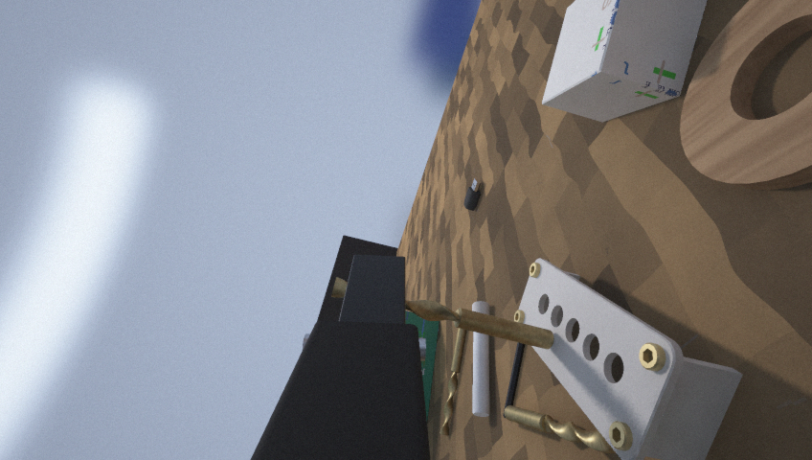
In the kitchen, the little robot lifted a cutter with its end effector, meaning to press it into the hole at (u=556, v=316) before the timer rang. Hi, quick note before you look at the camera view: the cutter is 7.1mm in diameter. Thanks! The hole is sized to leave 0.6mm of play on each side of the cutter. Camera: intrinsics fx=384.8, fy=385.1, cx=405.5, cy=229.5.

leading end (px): (549, 340)
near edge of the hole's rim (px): (562, 317)
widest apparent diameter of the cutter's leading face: 16 px
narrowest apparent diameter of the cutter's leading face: 8 px
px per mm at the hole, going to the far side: 1.4
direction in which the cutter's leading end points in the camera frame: [0.96, 0.26, 0.12]
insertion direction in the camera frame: [0.97, 0.24, 0.11]
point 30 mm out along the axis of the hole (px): (480, 298)
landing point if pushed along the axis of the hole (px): (552, 340)
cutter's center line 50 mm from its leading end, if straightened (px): (419, 310)
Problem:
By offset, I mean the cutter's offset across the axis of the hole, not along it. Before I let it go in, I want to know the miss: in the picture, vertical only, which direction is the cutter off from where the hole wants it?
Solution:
Down
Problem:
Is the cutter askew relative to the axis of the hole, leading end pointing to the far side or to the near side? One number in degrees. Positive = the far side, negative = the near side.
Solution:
1
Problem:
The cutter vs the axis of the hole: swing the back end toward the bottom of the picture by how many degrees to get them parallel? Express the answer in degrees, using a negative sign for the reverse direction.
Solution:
1
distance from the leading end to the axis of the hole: 9.1 mm
